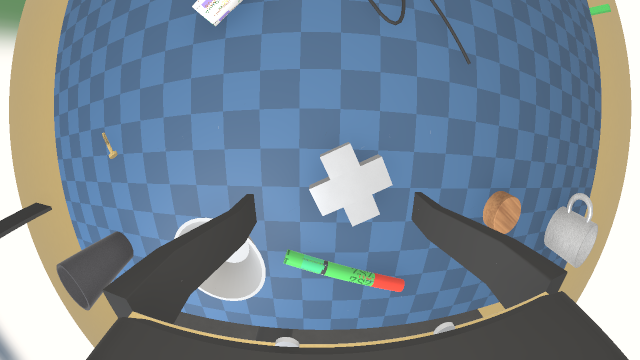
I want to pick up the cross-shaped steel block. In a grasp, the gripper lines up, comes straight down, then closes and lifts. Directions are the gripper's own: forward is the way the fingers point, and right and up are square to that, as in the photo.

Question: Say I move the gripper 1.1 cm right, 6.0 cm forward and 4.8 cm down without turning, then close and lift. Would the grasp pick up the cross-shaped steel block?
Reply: No.

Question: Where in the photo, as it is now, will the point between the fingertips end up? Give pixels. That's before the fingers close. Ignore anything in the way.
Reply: (342, 230)

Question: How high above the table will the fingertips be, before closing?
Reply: 1.0 cm

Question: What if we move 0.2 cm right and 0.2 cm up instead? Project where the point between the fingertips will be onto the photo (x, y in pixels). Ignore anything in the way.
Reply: (339, 206)

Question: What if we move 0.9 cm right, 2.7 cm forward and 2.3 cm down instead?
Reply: (343, 221)

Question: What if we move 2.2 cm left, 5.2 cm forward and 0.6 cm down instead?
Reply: (306, 192)

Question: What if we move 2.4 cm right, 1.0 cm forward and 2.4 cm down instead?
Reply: (367, 231)
